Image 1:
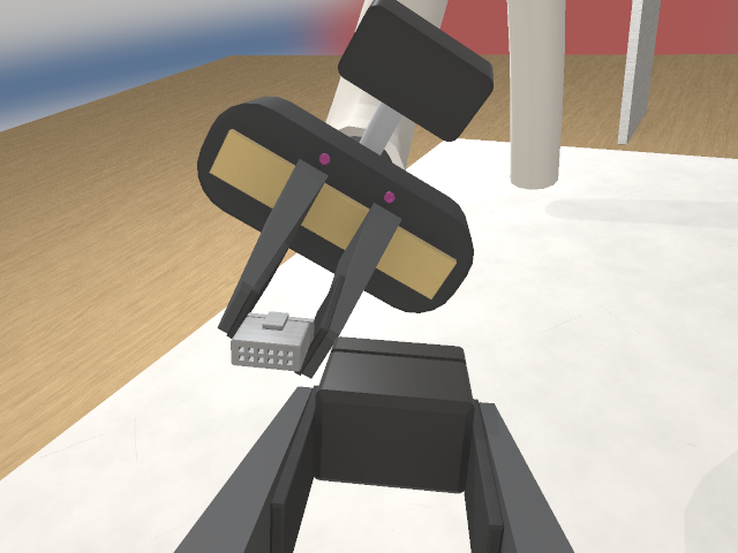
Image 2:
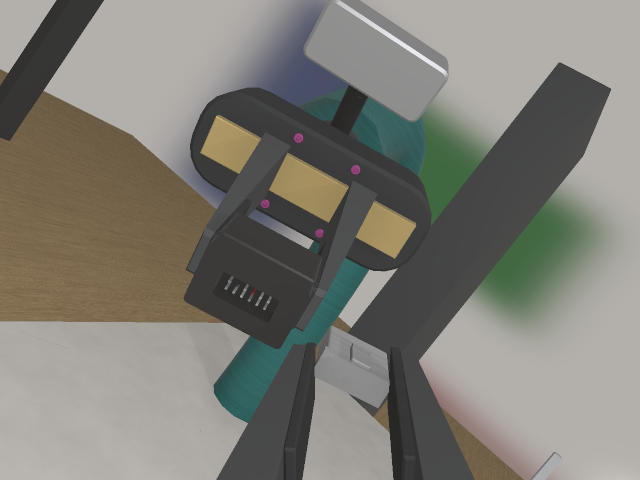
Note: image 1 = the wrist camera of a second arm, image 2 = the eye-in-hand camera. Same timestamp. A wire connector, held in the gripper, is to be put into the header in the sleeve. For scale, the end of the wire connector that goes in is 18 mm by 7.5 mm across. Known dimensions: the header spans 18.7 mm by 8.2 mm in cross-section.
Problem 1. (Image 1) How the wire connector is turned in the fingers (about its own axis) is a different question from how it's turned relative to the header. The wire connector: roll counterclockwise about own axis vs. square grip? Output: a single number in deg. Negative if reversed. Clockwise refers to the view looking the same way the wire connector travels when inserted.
-26
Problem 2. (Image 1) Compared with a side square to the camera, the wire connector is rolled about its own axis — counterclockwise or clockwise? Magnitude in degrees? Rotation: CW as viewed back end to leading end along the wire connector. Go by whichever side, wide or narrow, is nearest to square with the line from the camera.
Clockwise, 23°
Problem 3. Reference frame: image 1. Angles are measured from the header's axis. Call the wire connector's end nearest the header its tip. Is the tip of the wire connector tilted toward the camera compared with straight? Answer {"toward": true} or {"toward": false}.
{"toward": false}
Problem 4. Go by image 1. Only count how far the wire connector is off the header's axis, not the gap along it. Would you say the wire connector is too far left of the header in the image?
Yes
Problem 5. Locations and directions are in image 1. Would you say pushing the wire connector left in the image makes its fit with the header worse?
Yes
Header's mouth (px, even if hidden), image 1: [396, 380]
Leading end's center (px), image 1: [265, 356]
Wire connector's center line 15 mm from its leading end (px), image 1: [278, 329]
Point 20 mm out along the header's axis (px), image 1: [398, 348]
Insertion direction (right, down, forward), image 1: [-0.08, 0.28, -0.96]
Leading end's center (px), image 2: [353, 349]
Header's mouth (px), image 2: [245, 297]
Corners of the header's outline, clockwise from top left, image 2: [221, 270], [281, 301], [268, 324], [210, 293]
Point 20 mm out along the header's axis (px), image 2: [224, 334]
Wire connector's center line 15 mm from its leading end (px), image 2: [351, 377]
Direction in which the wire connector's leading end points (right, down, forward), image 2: [0.08, -0.27, 0.96]
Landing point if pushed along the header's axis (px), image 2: [353, 345]
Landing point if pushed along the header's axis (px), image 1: [263, 359]
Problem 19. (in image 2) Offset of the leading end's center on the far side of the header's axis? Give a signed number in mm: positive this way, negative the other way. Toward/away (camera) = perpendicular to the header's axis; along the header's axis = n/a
4
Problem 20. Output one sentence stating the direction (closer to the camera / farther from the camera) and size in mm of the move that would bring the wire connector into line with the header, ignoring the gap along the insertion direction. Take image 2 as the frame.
Move it 4 mm closer to the camera.
